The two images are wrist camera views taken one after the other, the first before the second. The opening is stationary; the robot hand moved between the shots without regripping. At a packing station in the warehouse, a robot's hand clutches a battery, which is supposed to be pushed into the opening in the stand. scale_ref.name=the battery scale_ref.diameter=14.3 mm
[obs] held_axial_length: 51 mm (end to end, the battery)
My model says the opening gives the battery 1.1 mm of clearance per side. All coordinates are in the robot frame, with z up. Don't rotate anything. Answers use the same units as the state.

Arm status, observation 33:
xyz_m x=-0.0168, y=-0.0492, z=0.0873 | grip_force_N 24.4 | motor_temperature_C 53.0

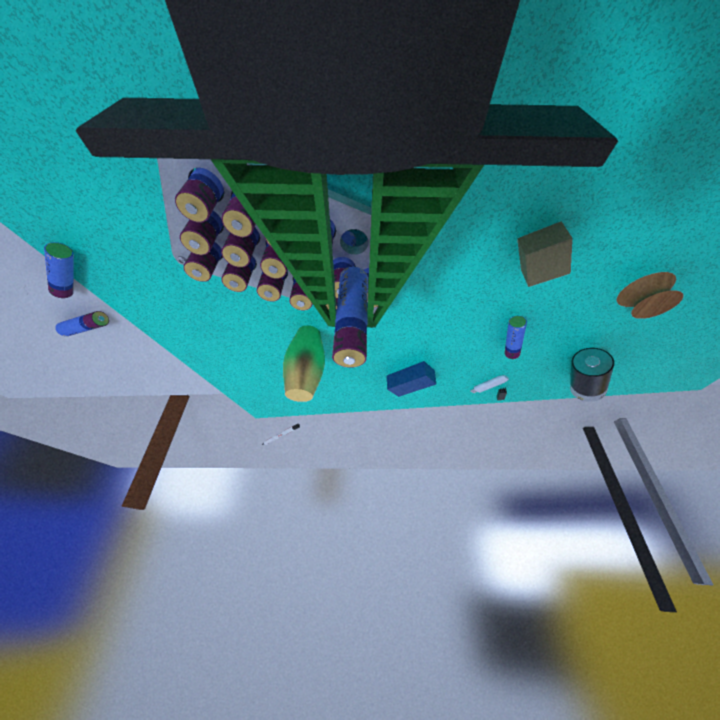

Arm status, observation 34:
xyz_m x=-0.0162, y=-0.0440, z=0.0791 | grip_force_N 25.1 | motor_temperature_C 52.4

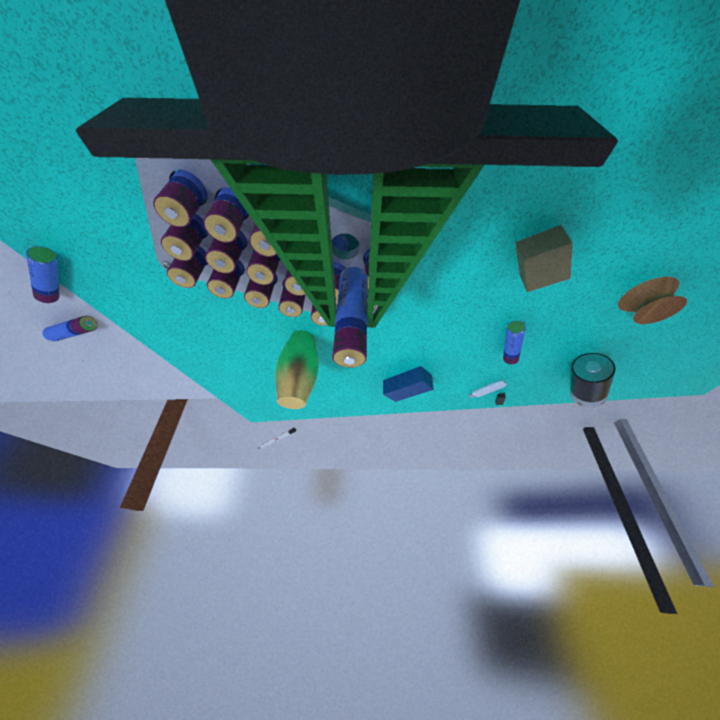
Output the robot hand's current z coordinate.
0.0791
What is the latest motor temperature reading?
52.4 C
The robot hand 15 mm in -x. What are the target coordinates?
x=-0.0312, y=-0.0440, z=0.0791
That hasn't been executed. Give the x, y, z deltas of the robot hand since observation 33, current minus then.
x=0.0006, y=0.0052, z=-0.0082
